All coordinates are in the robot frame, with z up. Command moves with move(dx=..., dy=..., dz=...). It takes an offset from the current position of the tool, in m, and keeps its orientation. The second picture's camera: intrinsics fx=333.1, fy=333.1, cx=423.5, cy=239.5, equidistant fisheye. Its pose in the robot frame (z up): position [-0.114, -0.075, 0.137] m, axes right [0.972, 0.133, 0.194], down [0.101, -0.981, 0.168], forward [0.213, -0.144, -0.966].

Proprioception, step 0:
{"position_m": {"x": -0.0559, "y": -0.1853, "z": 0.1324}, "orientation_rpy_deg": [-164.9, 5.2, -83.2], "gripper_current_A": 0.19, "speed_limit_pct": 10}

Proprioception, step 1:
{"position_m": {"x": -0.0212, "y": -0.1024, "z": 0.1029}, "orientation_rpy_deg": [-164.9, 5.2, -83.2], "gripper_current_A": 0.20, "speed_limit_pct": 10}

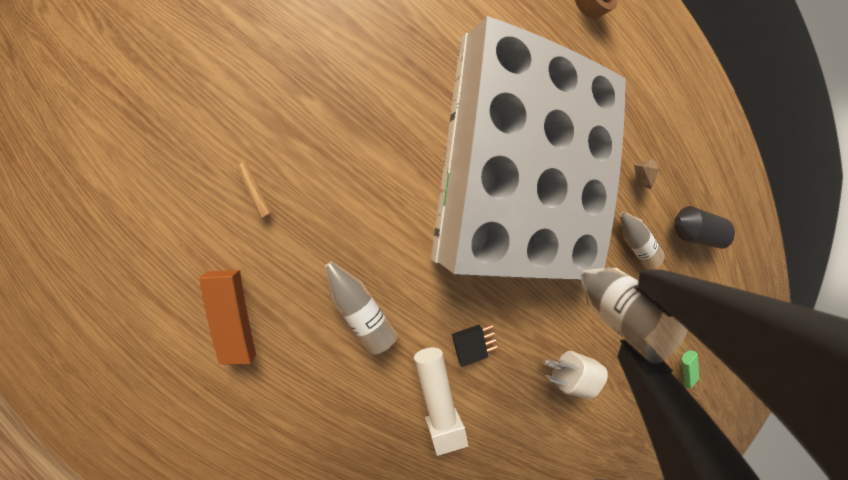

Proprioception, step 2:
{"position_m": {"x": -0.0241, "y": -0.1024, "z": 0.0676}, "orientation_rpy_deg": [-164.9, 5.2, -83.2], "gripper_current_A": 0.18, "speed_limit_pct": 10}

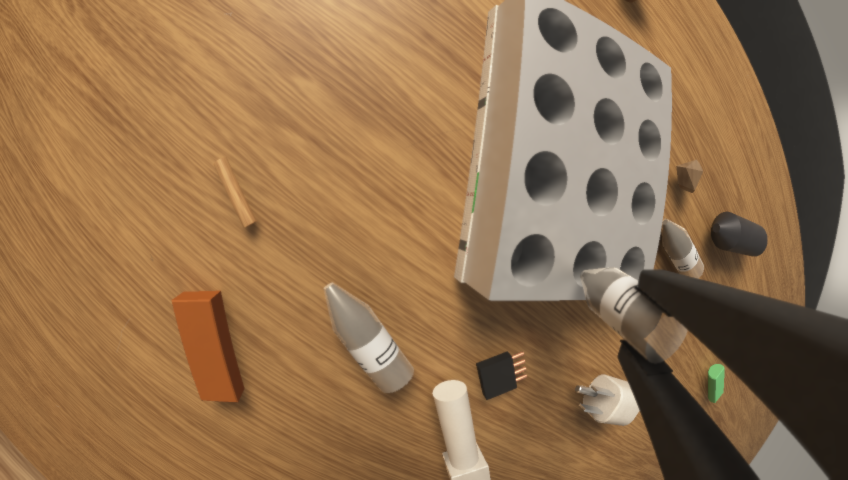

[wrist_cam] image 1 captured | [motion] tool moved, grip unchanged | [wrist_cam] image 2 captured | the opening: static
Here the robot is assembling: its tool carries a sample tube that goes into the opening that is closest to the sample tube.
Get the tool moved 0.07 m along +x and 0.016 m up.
move(dx=0.0700, dy=0.0000, dz=0.0160)
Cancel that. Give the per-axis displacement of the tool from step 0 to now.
{"x": 0.0318, "y": 0.0829, "z": -0.0648}
